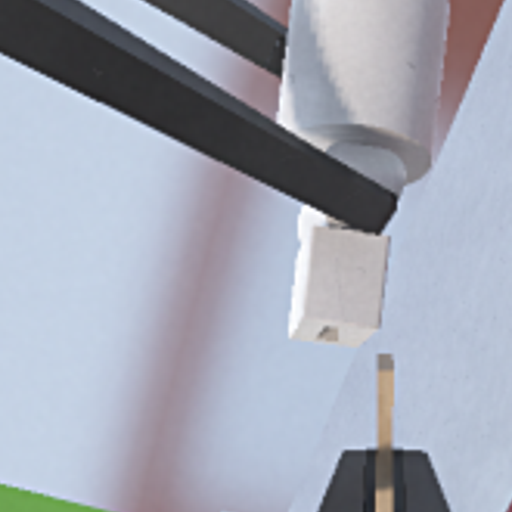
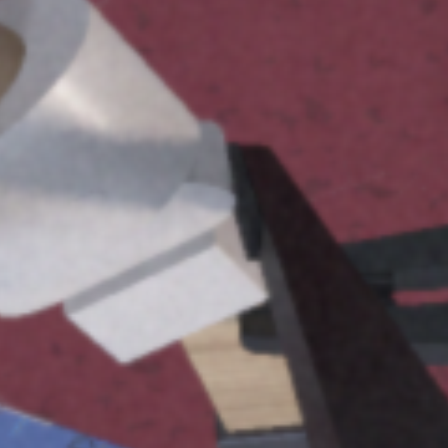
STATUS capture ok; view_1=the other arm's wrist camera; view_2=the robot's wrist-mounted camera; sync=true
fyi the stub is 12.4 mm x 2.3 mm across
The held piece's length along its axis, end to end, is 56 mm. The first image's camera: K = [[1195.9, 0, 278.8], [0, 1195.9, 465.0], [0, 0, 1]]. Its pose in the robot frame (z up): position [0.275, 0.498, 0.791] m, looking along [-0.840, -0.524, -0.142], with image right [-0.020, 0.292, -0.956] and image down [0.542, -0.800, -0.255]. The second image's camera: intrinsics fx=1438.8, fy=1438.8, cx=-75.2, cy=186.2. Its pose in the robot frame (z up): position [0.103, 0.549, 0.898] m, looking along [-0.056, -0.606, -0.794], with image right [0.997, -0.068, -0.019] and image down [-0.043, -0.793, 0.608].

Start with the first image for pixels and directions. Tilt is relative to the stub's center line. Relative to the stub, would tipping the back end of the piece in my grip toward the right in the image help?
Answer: No
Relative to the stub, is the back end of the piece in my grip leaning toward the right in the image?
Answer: Yes
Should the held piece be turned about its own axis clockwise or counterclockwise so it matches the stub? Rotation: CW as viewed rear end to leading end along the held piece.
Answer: Clockwise
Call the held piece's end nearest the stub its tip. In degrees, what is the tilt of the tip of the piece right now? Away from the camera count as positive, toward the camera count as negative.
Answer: -18°
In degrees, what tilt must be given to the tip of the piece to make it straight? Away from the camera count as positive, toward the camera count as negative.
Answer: +18°
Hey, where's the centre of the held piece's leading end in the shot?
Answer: (331, 334)
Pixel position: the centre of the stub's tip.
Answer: (385, 361)
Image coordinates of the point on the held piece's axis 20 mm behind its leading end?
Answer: (347, 192)
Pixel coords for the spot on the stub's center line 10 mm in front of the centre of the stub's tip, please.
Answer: (385, 289)
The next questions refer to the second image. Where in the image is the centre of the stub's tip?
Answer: (195, 260)
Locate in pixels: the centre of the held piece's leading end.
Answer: (188, 299)
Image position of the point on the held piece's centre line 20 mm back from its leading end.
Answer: (98, 214)
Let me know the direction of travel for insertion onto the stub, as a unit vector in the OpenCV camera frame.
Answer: [0.36, 0.52, 0.77]
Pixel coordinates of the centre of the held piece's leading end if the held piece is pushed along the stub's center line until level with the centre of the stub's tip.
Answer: (194, 313)
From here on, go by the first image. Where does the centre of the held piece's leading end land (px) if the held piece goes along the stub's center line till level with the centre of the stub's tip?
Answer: (331, 361)
